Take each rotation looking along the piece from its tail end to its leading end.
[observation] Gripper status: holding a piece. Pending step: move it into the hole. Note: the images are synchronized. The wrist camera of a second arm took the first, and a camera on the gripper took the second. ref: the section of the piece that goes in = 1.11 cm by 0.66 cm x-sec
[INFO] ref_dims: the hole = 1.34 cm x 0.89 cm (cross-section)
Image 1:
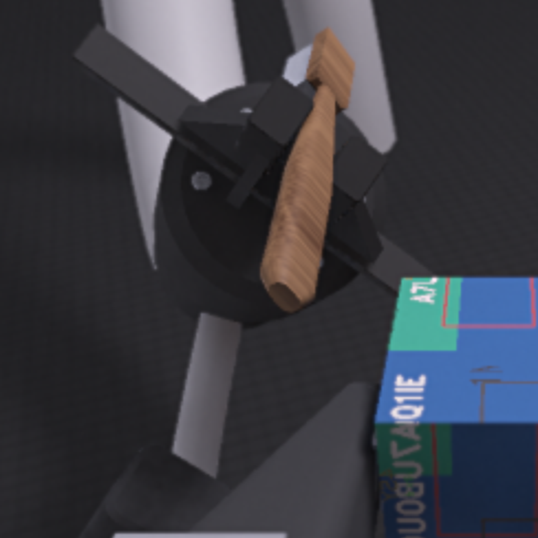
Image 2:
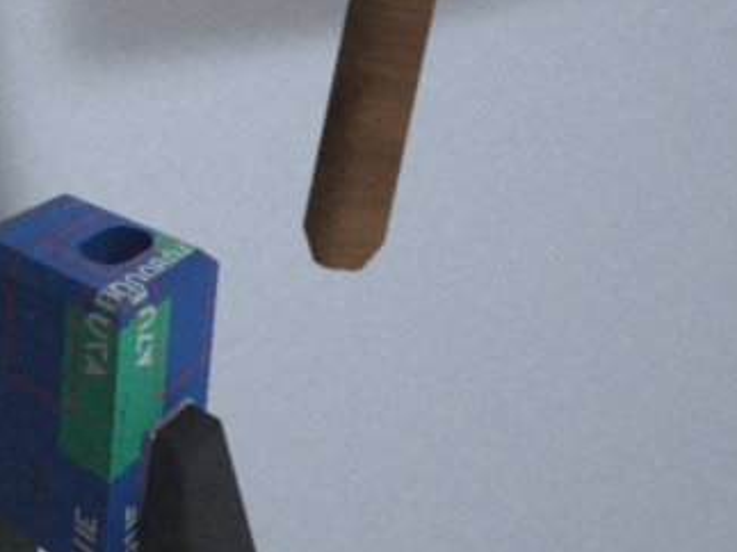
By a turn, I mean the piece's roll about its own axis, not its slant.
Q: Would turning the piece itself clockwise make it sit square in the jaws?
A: yes
